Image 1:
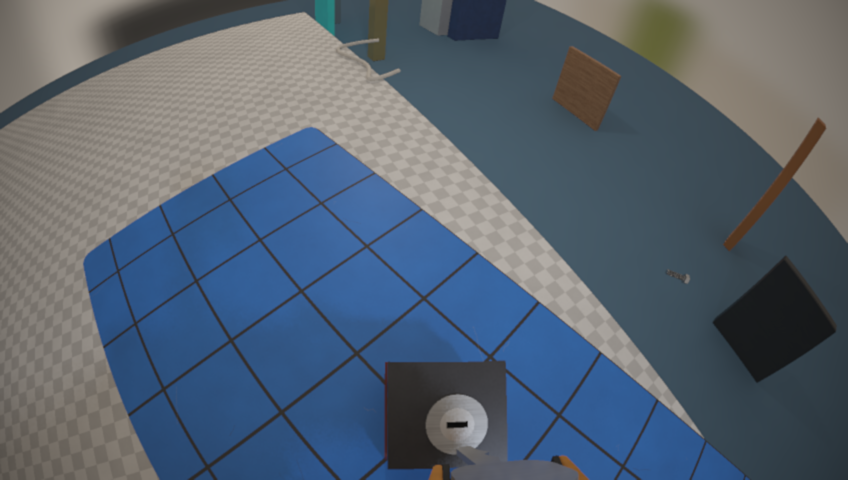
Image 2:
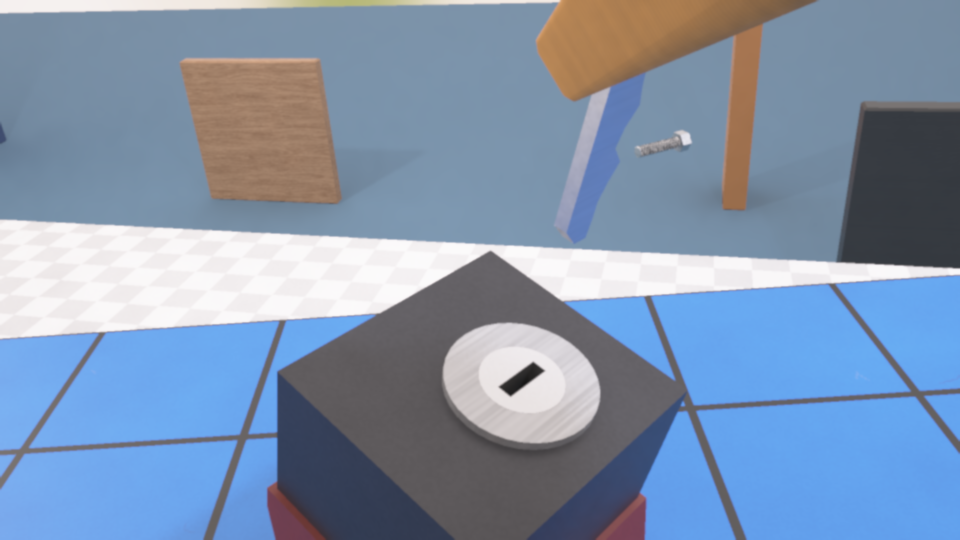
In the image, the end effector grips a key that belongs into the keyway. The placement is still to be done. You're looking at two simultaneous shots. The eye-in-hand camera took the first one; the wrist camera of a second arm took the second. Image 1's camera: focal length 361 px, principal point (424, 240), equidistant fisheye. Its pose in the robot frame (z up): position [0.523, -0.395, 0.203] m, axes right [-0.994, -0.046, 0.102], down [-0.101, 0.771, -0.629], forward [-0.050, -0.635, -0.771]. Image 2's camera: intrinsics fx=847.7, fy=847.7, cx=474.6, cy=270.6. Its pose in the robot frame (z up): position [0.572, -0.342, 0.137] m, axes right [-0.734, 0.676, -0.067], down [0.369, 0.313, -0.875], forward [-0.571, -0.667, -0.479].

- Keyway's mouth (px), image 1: (457, 424)
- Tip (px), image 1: (466, 449)
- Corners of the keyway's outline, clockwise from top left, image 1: (446, 422), (467, 421), (468, 427), (446, 428)
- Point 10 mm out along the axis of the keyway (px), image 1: (462, 427)
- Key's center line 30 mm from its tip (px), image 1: (498, 471)
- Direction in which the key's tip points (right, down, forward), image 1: [-0.14, 0.37, 0.92]
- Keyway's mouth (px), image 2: (522, 378)
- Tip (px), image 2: (573, 236)
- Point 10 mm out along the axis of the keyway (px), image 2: (534, 334)
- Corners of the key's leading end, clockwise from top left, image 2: (562, 236), (573, 229), (585, 237), (574, 244)
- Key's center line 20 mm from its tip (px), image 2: (616, 100)
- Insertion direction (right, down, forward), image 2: [-0.15, 0.75, 0.64]
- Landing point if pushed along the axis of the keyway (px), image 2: (525, 404)
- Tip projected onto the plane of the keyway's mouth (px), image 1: (448, 434)

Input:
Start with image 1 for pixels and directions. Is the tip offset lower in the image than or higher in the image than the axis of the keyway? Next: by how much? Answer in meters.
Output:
Lower, 0.0038 m

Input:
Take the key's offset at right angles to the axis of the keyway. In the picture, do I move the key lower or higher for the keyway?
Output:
Move it higher in the picture.

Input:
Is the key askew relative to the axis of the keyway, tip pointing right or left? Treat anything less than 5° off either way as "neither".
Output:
neither

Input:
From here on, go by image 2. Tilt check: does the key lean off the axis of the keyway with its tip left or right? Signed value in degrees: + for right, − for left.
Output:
-1

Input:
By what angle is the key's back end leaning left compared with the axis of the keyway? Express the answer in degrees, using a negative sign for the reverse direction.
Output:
-1
